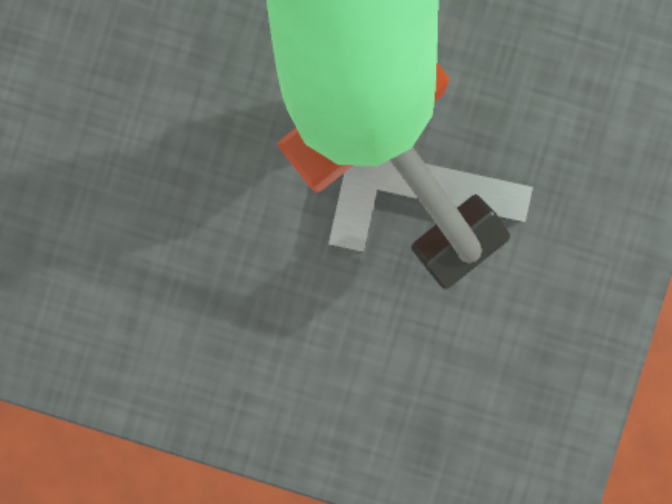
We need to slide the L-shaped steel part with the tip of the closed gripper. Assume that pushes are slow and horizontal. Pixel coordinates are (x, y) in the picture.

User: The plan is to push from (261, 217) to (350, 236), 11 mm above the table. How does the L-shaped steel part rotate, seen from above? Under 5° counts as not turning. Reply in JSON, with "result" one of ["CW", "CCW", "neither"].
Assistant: {"result": "CCW"}
